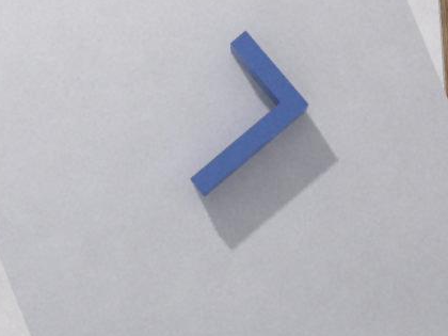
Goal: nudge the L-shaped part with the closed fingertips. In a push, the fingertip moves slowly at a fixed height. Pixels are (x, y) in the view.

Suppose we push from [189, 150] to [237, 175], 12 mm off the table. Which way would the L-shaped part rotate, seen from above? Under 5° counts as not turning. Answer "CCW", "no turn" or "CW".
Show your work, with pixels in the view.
In the view, it goes mostly right.
The center of mass is at [254, 117].
The push's line passes below the center of mass.
Pushing right, below the center of mass, turns it counterclockwise.
Answer: CCW
